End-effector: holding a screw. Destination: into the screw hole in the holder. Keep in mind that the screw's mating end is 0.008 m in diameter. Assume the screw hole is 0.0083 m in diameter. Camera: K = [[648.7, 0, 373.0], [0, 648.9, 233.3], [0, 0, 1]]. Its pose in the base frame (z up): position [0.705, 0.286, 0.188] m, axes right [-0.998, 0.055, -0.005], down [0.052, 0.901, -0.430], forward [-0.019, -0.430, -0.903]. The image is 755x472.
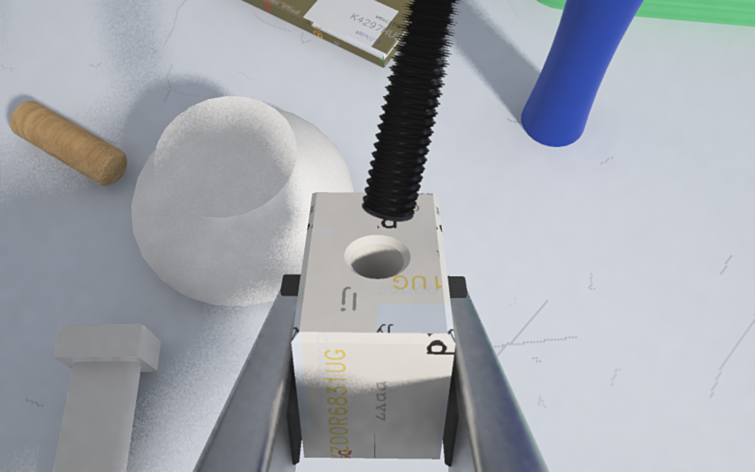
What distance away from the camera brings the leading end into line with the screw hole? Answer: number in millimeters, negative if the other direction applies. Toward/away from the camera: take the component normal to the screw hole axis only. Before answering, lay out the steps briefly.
Leading end at x=387, y=212, screw hole at x=377, y=256
Gap along the axis ≈ 9.0 mm
Pushed straight in, it lands at x=386, y=258
Its miss has a component of 2.4 px closer to the camera
Scale that way ≈ 4.32 px/mm
Offset = 2.4 / 4.32 = 0.6 mm
So: 0.6
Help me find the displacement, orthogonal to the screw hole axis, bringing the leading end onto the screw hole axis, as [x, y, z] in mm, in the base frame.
[1.3, -0.6, -0.2]
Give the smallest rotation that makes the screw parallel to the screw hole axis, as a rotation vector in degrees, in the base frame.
[-18, 11, 4]
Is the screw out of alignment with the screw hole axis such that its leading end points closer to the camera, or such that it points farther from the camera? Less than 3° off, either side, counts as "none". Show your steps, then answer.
If it were straight, the screw would be seen about 52° from end-on
It's seen about 72° from end-on
Its tail end leans 72 - 52 = 20° farther from the camera, so its leading end points closer to the camera
So: closer
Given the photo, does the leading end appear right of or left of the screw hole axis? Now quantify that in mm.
1.3 mm right
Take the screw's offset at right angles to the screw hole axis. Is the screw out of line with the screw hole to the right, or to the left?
right
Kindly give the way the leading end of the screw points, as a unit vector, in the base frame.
[0.24, 0.67, -0.71]
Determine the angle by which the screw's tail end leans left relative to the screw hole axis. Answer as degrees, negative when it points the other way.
-10
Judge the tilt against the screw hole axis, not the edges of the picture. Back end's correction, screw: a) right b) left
b
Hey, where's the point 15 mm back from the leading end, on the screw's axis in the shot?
x=409, y=110
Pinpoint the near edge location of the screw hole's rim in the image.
x=376, y=274
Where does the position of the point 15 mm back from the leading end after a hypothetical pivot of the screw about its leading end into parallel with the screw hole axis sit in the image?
x=389, y=120
